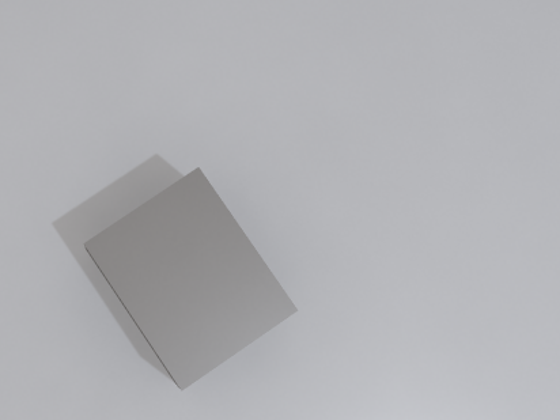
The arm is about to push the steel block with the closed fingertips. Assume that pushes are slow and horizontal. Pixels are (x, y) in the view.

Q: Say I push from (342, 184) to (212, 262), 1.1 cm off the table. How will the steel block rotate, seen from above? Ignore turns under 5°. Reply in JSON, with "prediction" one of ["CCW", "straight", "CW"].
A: {"prediction": "straight"}
